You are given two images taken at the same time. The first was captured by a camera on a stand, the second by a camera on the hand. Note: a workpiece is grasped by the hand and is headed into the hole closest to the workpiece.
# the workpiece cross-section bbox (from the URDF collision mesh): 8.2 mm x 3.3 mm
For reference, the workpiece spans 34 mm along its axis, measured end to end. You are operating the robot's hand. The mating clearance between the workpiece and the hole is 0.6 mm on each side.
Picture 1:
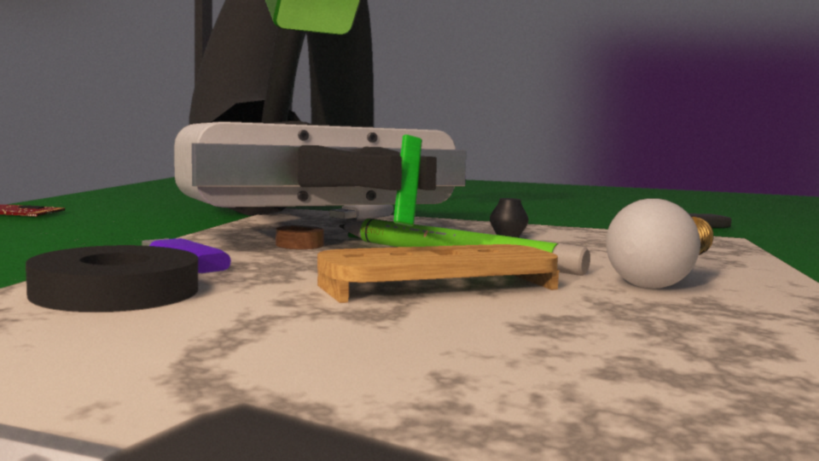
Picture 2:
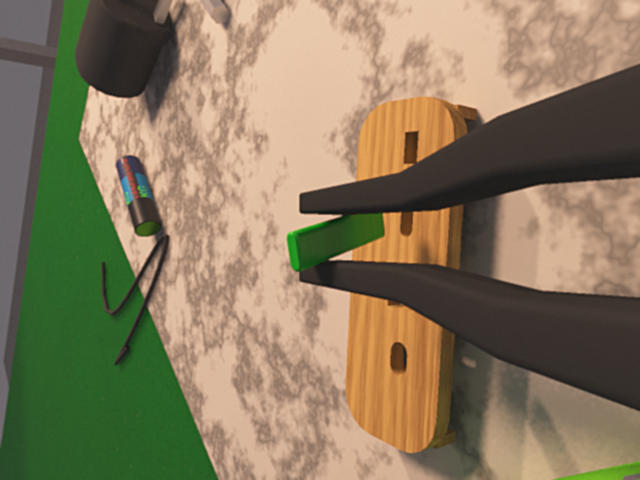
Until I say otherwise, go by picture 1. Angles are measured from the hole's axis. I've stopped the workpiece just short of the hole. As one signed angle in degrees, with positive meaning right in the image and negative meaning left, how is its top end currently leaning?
3°
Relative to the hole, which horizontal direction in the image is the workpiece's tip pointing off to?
Left
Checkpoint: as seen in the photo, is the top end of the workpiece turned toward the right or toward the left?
right
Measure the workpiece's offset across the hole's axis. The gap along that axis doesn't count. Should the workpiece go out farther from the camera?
No
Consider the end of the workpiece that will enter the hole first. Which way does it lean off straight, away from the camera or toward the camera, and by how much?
Toward the camera, 19°
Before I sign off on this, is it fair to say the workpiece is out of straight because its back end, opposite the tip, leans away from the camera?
Yes
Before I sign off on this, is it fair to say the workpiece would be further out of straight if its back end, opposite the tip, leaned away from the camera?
Yes
